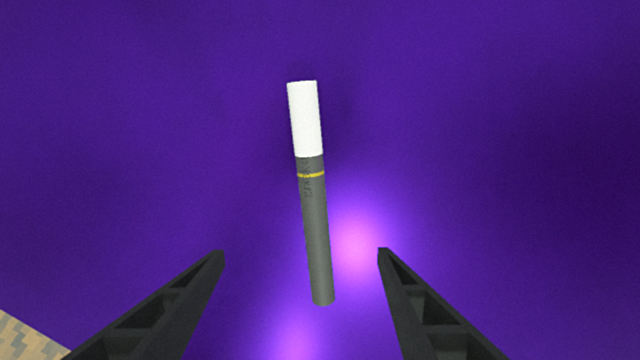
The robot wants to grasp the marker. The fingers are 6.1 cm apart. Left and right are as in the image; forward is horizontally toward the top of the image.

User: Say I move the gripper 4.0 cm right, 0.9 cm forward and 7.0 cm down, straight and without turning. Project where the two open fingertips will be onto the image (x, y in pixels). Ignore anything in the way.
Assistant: (323, 184) and (423, 183)

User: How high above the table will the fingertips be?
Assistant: 0.4 cm

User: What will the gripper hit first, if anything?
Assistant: The marker
